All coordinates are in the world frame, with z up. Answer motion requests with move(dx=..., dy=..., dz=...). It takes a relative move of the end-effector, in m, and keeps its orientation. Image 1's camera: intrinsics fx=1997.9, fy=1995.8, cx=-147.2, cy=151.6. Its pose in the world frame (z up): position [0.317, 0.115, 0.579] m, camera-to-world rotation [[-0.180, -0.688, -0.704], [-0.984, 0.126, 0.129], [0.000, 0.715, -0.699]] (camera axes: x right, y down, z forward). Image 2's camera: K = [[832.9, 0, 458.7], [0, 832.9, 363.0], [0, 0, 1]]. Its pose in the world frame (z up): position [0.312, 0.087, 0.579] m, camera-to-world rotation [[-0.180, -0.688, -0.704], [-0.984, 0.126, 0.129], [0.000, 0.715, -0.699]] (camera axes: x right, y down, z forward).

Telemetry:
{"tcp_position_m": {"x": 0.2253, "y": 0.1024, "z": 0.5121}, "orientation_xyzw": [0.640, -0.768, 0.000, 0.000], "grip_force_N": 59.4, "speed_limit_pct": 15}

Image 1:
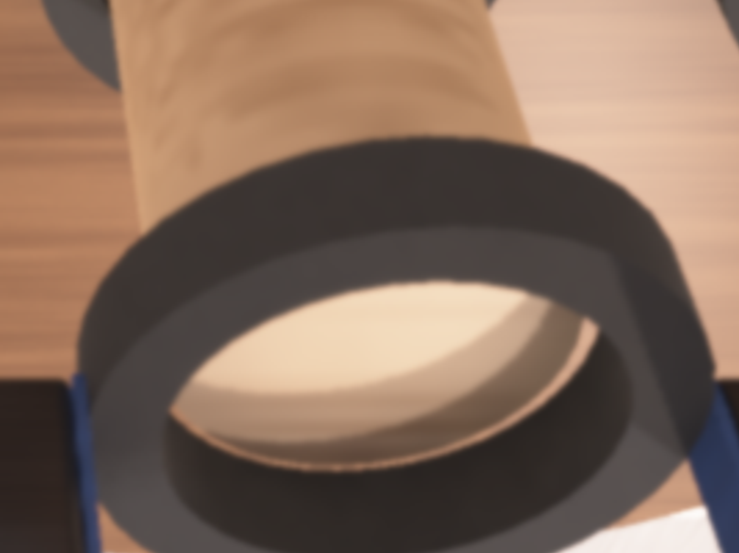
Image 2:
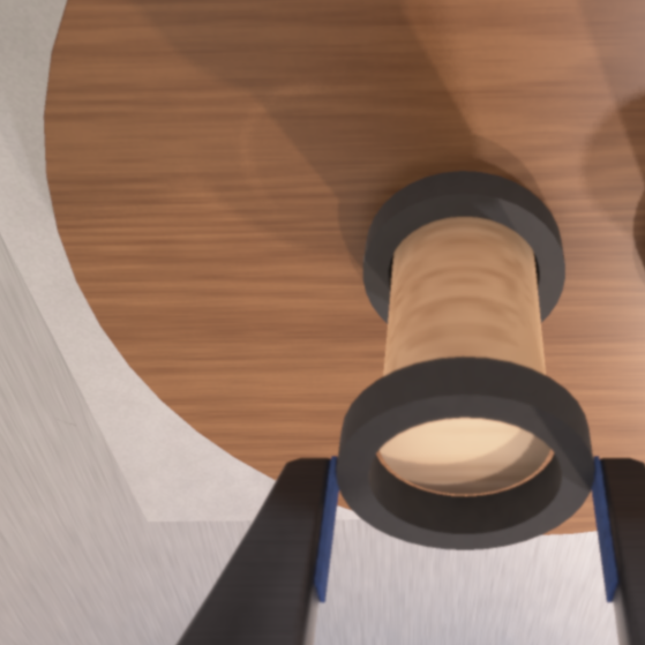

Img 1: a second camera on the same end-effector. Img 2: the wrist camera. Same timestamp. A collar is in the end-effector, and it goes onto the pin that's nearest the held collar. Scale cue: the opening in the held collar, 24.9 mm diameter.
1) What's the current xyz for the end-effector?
{"x": 0.2253, "y": 0.1024, "z": 0.5121}
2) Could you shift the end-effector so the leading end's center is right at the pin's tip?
move(dx=-0.0006, dy=0.0001, dz=-0.0001)
